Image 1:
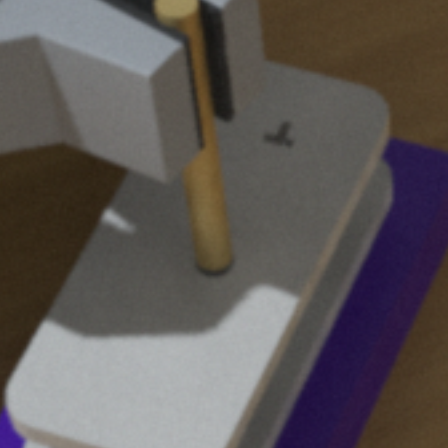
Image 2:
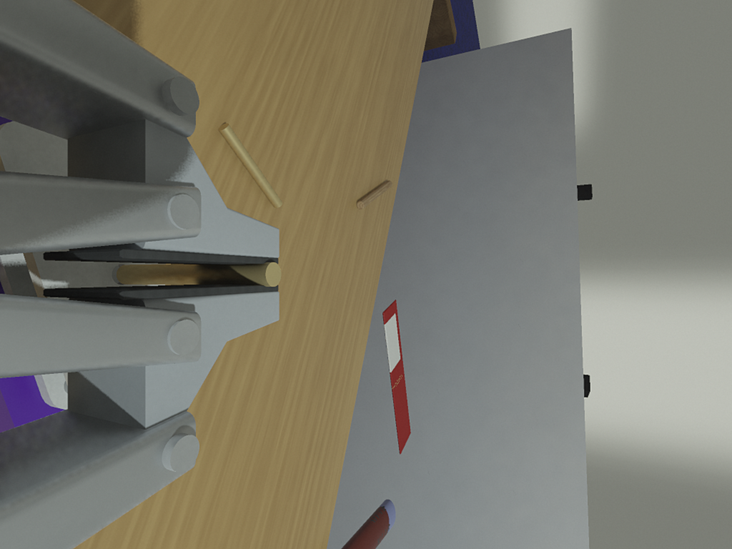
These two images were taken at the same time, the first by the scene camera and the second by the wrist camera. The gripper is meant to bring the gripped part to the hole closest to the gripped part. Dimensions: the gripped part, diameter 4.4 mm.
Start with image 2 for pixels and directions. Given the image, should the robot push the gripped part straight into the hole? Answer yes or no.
Yes. It's lined up and straight, so push it straight in.
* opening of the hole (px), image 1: (214, 261)
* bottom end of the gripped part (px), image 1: (214, 255)
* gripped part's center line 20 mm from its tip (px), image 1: (196, 139)
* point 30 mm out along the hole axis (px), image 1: (188, 83)
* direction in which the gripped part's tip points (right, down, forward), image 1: [0.00, 0.53, 0.85]
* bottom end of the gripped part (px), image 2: (126, 274)
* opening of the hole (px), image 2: (122, 274)
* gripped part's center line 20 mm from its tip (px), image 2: (190, 274)
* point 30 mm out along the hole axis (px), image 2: (223, 274)
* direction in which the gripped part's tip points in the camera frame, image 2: [-0.91, 0.00, 0.43]
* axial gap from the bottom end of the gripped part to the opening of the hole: 1.2 mm
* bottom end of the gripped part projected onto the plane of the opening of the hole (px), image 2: (122, 274)
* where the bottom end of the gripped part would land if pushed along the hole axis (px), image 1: (215, 262)

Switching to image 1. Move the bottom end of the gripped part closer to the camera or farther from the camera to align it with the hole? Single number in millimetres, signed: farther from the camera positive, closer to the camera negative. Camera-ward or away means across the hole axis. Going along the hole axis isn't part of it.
0.1

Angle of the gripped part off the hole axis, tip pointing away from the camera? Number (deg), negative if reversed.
0
